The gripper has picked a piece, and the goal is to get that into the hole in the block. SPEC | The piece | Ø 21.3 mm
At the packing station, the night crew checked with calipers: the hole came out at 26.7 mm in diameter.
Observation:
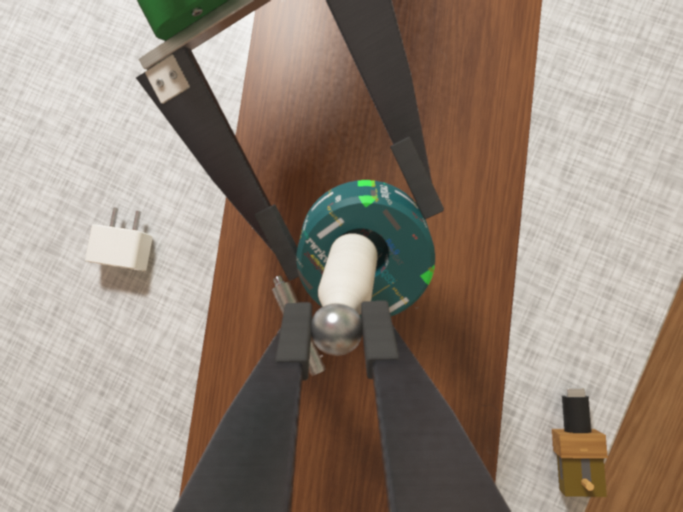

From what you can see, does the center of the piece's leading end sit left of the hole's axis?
Yes

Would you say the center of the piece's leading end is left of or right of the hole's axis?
Left

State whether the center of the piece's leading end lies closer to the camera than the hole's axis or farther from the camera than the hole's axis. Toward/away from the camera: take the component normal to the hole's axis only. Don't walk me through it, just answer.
Closer

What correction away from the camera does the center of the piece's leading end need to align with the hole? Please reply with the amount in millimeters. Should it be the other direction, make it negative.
+2.2

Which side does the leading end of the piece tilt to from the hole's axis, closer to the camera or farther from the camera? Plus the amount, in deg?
Closer, 3.7°

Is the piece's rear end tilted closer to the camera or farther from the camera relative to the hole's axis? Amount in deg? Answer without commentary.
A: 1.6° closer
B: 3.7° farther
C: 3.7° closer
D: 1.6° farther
B

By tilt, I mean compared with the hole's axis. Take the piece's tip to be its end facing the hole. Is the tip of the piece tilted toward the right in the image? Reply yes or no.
yes
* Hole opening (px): (360, 254)
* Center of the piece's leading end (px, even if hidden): (353, 254)
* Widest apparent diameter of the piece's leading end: 45 px
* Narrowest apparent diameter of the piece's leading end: 39 px
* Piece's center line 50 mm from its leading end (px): (339, 318)
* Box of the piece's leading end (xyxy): [331, 234, 376, 273]
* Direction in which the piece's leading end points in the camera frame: [0.14, -0.49, 0.86]
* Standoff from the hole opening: 4.2 mm
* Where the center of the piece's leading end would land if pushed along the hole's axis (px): (353, 250)
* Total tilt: 7.1°
